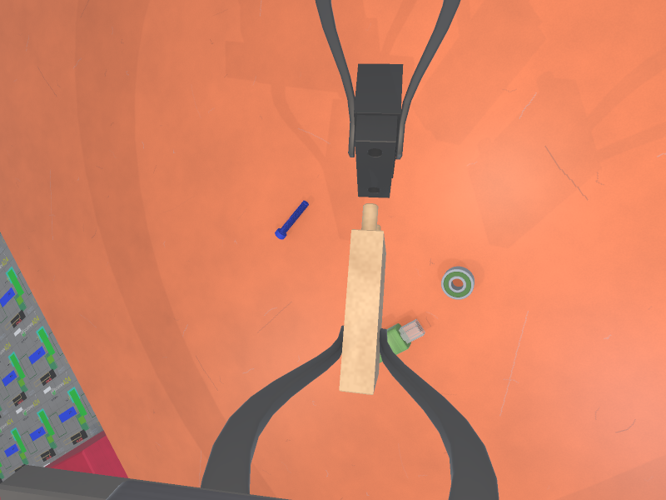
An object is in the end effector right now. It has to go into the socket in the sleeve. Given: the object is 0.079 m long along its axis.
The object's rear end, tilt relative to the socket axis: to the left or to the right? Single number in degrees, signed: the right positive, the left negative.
0

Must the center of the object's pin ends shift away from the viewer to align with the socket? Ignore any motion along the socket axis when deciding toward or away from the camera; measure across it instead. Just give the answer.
yes

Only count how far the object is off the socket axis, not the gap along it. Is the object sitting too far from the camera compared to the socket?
No

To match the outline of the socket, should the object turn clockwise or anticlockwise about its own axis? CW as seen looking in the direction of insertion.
clockwise

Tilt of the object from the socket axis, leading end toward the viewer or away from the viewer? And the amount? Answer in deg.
toward, 9 degrees

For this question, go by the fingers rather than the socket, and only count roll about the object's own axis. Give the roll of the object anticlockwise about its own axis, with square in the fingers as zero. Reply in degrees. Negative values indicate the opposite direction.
+3
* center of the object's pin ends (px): x=373, y=216
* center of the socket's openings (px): x=374, y=173
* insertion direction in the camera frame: [0.09, -0.95, 0.30]
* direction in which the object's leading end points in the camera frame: [0.08, -0.98, 0.15]
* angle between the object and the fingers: 73 degrees
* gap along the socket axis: 26 mm
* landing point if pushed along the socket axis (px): x=376, y=168
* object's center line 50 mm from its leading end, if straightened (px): x=366, y=318
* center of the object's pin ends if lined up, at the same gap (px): x=371, y=220
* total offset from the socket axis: 5 mm
